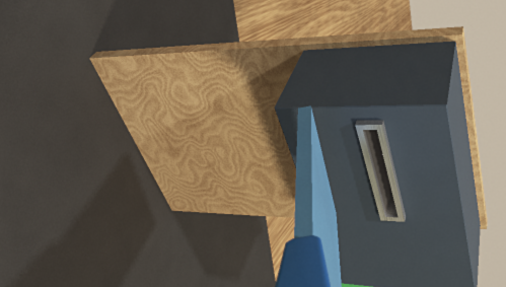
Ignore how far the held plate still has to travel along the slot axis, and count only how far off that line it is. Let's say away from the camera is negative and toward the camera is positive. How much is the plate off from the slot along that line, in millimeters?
+12.6 mm
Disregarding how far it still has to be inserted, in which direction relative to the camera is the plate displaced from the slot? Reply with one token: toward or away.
toward
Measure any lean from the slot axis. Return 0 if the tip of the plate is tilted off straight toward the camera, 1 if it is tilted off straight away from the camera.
1
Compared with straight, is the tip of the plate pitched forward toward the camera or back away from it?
The tip is pitched back away from the camera.
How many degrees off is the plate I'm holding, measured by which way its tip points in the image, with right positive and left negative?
-14°
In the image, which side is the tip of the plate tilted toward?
Left
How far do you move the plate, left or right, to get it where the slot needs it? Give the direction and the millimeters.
23.7 mm right
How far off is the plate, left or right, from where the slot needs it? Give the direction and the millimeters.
23.7 mm left
